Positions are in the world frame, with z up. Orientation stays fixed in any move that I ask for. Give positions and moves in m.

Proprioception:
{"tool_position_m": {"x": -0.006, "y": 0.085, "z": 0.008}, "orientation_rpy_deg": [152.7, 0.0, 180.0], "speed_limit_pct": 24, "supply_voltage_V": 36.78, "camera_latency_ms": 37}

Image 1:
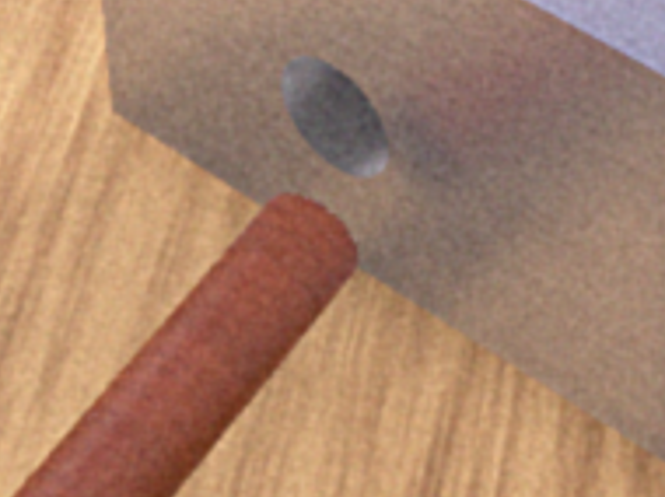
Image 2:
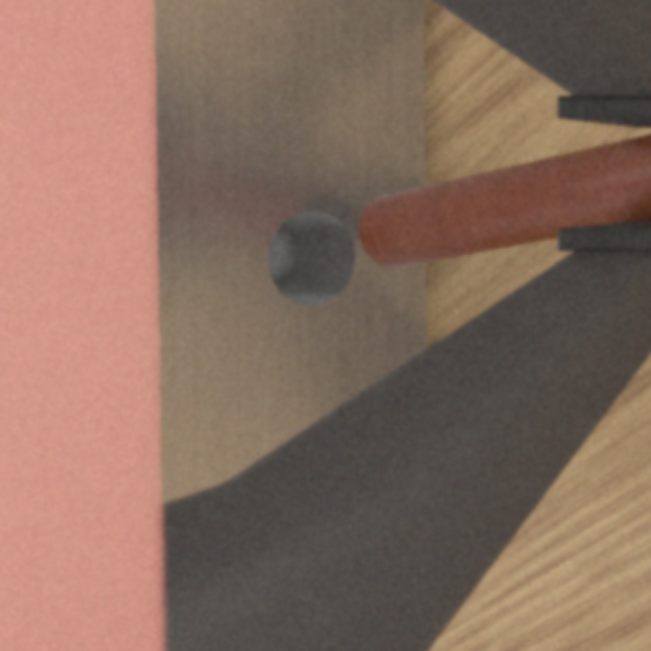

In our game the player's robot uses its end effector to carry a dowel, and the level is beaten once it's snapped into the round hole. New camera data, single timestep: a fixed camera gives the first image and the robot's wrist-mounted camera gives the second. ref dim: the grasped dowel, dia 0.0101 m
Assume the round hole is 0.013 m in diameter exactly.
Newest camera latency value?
37 ms
